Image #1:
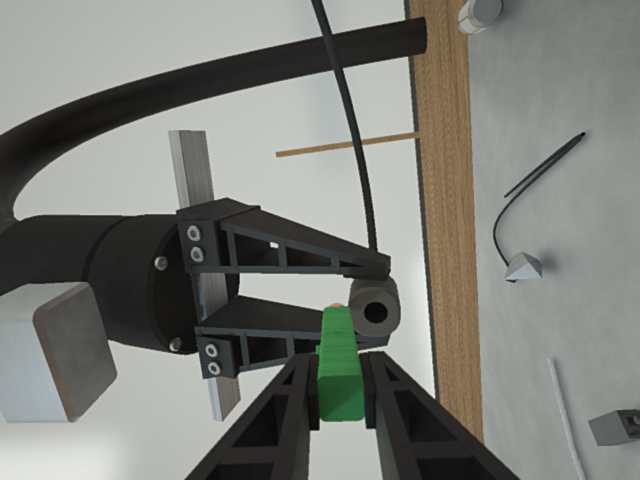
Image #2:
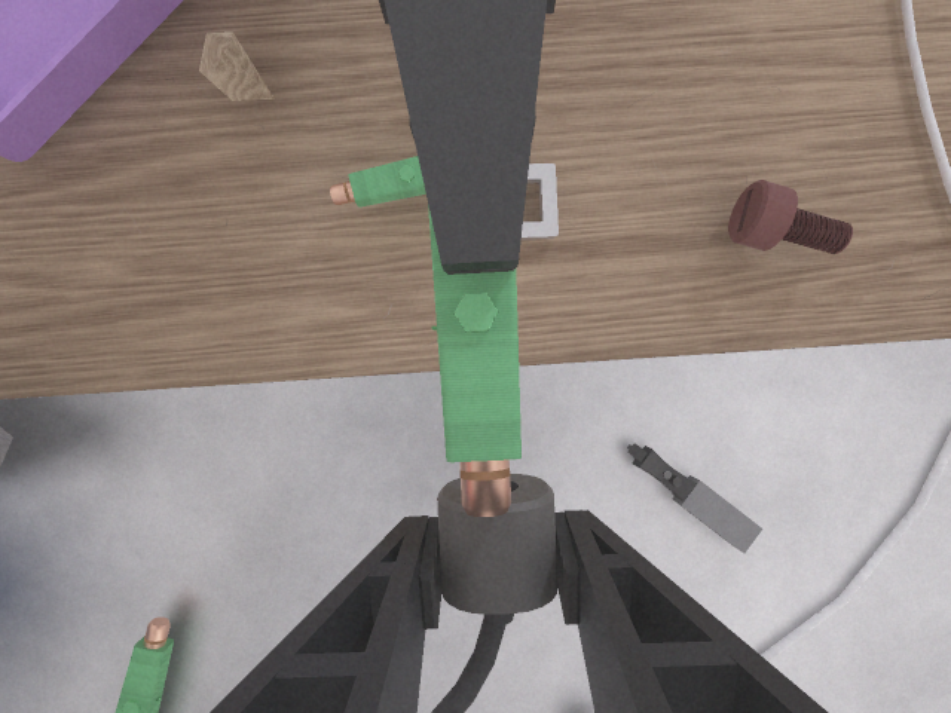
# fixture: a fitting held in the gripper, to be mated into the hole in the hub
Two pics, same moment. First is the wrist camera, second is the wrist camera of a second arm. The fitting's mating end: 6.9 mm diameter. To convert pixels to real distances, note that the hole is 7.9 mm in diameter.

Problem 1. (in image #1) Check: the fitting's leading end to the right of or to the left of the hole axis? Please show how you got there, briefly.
Tip at [336, 310], hole at [375, 312]
Gap along the axis ≈ 0.5 mm
Pushed straight in, it lands at [336, 309]
Its miss has a component of 39.1 px left
Scale that way ≈ 2.96 px/mm
Offset = 39.1 / 2.96 = 13.2 mm
Final answer: Left

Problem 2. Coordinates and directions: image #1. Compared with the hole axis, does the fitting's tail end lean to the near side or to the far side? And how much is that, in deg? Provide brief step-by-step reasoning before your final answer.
If it were straight, the fitting would be seen about 27° from end-on
It's seen about 25° from end-on
Its tail end leans 27 - 25 = 2° to the near side, so its tip points to the far side
Final answer: Near side, 2°

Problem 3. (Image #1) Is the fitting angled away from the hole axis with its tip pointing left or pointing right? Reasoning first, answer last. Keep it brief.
Tip at [336, 310]
30 mm back along its center line: [339, 360]
If it were straight, that would be at [325, 361]
The difference has a component of 13.4 px right
At about 3.84 px/mm, that's 13.4 / 3.84 = 3.5 mm
Its tail end leans asin(3.5 / 30) = 7° that way, so its tip points left
Final answer: Left
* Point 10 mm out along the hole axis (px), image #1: [376, 327]
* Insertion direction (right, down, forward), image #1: [0.14, -0.26, 0.96]
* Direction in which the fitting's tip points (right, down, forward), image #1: [0.02, -0.25, 0.97]
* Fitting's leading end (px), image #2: [487, 512]
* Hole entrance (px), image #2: [493, 486]
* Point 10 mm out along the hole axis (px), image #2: [490, 425]
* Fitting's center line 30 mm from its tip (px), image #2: [476, 297]
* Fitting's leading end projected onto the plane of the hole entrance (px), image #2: [487, 515]
